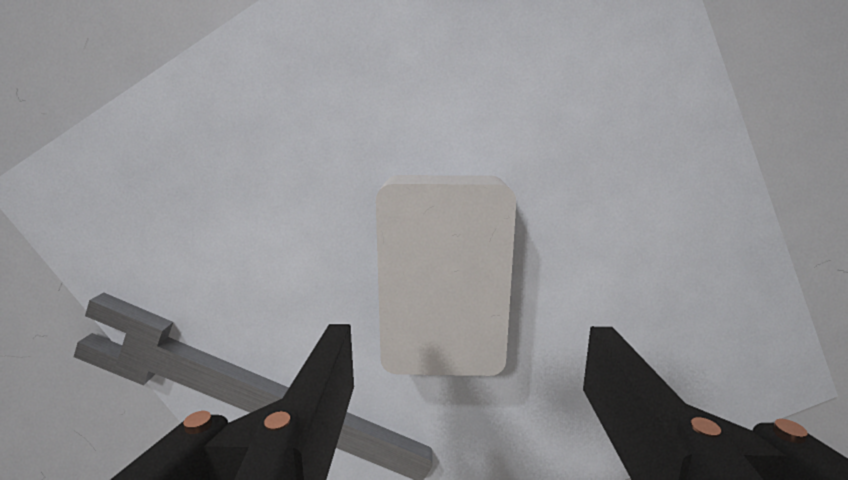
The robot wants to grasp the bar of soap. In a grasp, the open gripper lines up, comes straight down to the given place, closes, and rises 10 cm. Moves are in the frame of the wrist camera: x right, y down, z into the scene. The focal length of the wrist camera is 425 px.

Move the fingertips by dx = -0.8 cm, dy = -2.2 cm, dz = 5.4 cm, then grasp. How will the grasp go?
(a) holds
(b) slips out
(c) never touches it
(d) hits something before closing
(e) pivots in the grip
c
